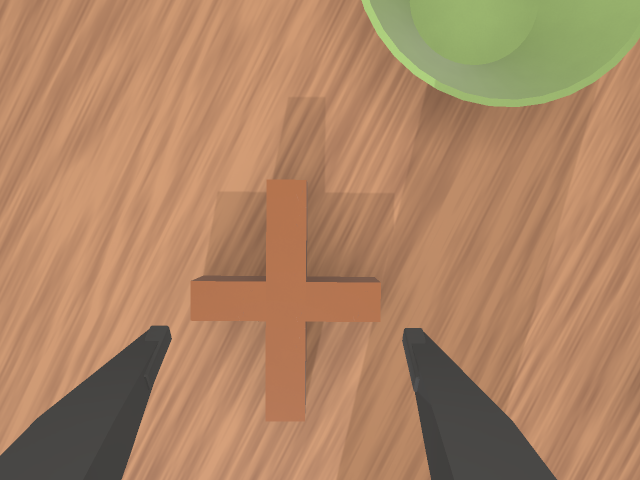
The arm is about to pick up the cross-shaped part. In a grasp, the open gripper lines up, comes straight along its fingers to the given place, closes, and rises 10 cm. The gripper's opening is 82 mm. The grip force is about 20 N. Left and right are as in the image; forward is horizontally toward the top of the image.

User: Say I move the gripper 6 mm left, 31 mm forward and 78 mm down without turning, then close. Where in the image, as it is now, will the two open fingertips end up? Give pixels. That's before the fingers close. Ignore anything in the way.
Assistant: (208, 237) and (362, 239)

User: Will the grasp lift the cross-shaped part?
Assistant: Yes

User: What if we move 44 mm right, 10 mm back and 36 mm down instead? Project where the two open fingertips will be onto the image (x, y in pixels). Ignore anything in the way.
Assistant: (299, 335) and (485, 336)

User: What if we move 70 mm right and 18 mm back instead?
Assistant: (369, 380) and (598, 382)

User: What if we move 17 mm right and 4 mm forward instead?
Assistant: (218, 321) and (450, 324)
